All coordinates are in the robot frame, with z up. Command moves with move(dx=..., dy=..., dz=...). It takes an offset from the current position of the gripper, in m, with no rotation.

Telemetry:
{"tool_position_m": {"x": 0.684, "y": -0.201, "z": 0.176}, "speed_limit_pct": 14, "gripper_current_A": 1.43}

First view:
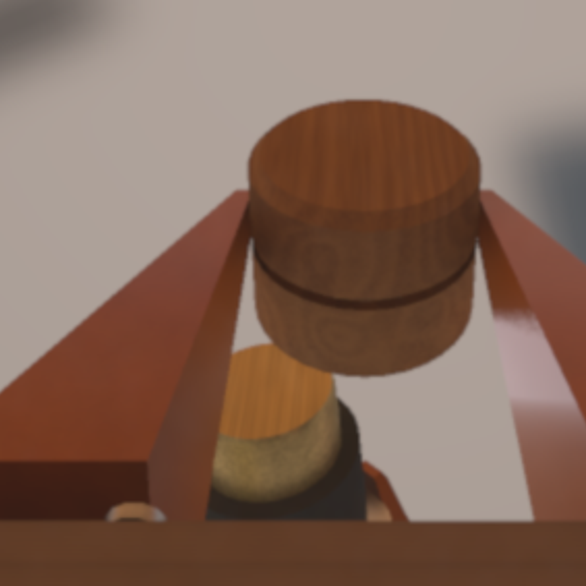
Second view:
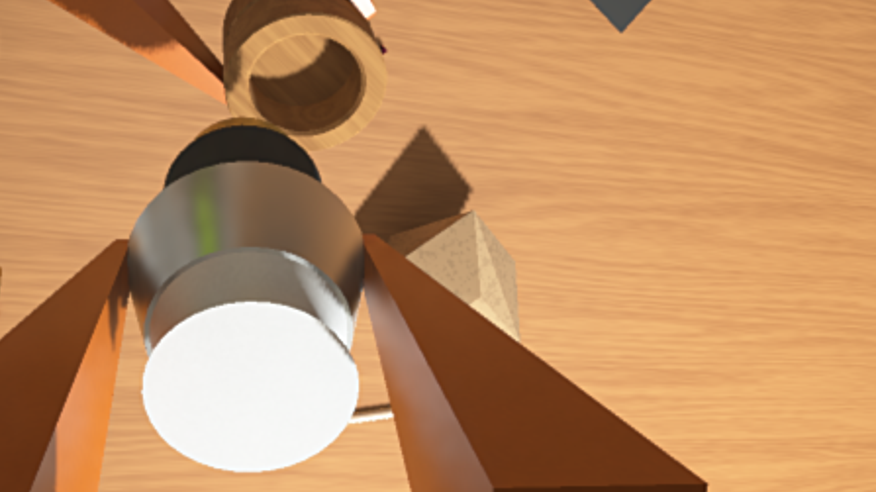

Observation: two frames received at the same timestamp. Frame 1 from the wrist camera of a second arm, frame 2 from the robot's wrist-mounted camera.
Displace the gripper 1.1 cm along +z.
move(dx=0.000, dy=0.000, dz=0.011)
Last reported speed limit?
14%
